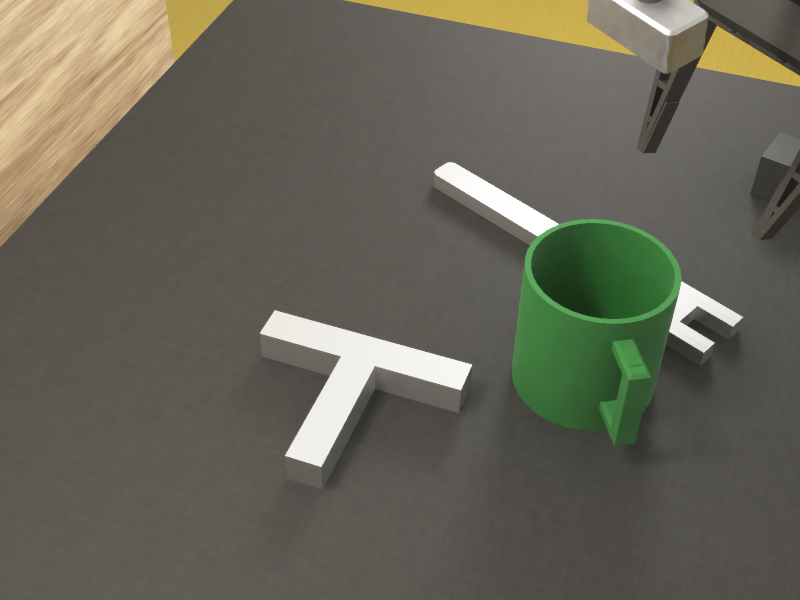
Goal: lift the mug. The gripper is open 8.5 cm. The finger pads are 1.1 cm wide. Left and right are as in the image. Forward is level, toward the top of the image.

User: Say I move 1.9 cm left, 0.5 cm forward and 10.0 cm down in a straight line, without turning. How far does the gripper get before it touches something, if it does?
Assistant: All the way
